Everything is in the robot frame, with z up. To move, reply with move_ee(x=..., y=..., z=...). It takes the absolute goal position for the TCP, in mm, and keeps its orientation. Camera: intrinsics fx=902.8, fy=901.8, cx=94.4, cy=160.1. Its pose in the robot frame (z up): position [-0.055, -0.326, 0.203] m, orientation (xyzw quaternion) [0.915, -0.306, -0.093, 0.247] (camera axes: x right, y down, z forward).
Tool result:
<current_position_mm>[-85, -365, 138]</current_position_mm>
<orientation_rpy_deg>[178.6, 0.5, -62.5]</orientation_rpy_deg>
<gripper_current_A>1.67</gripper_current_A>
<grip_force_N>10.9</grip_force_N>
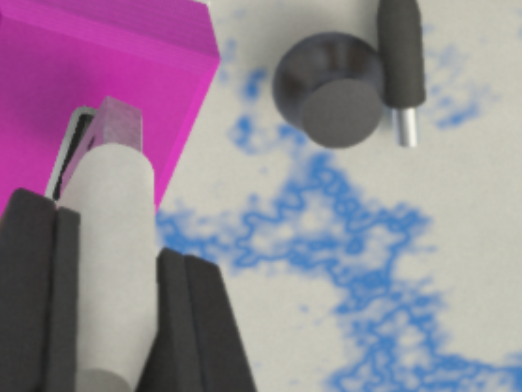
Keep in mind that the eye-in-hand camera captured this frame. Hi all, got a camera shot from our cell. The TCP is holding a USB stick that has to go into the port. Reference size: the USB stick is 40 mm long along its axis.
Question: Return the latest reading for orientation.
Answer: [178.6, 0.5, -62.5]
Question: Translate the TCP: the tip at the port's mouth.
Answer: move_ee(x=-89, y=-368, z=134)
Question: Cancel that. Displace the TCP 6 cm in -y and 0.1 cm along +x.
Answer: move_ee(x=-84, y=-425, z=138)
